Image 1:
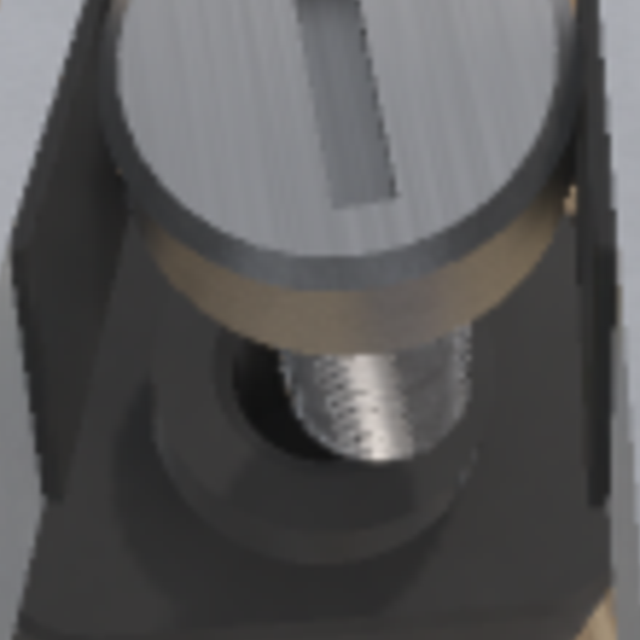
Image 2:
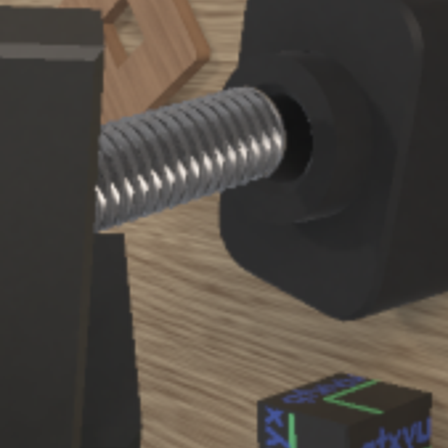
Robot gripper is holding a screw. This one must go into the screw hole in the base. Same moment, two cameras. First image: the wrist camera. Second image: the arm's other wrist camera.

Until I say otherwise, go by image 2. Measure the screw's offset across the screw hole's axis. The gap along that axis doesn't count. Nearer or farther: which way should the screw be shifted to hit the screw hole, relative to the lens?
Farther

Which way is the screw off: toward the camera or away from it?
Toward the camera, 6 mm.

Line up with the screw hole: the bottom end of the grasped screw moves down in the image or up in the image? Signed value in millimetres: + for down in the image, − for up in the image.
2

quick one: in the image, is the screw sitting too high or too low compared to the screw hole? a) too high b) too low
a

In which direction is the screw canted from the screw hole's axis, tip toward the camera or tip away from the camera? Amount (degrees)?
Toward, 2.4°

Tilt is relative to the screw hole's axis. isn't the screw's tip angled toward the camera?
yes

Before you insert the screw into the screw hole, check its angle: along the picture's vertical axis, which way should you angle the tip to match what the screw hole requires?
Down

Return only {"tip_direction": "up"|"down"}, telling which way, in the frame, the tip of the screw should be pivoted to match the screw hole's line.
{"tip_direction": "down"}
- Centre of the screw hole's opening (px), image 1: x=324, y=368
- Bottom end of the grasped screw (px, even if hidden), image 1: x=381, y=376
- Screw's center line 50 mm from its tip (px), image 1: x=347, y=130
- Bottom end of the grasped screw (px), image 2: x=254, y=130
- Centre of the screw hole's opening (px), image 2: x=272, y=139
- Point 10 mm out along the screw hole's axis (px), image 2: x=231, y=144
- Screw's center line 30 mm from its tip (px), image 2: x=112, y=173
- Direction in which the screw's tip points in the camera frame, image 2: [0.83, -0.26, 0.50]
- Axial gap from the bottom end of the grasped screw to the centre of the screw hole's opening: 9 mm
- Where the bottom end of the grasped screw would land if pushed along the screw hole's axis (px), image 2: x=293, y=126
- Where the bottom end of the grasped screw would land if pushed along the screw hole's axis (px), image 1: x=371, y=413

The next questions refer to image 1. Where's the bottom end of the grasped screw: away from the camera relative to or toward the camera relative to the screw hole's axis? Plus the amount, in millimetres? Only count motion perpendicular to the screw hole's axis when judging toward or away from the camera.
Toward, 3 mm

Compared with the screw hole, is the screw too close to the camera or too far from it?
Too close
